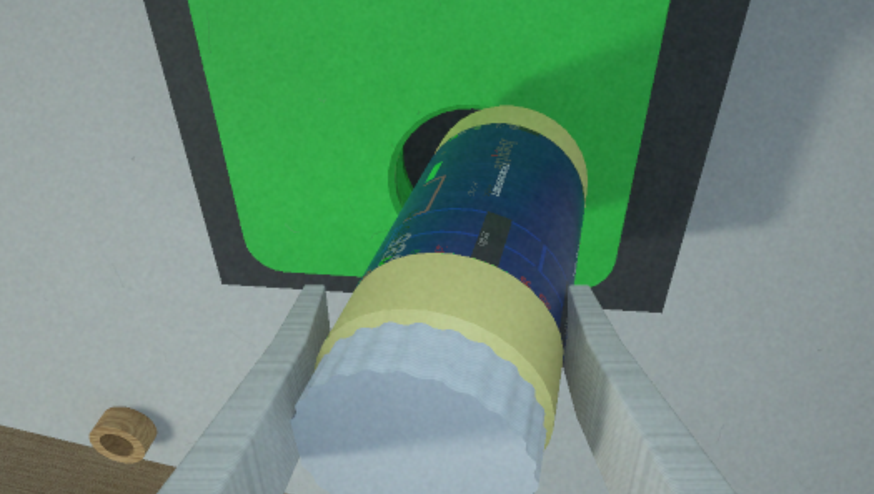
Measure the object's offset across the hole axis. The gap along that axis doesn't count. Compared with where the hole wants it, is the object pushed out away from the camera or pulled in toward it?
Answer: Pulled in
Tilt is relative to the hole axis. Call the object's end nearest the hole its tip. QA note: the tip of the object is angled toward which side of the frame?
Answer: Right
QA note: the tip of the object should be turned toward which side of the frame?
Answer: Left
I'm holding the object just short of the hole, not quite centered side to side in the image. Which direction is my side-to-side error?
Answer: Rightward.
